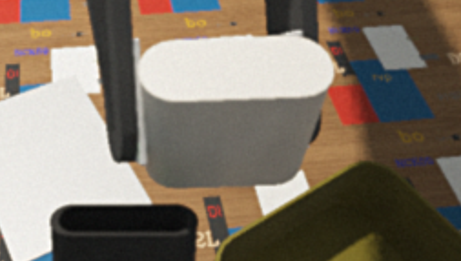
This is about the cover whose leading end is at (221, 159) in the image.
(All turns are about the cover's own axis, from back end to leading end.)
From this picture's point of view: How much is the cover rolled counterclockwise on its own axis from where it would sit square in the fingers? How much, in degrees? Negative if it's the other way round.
-12.0
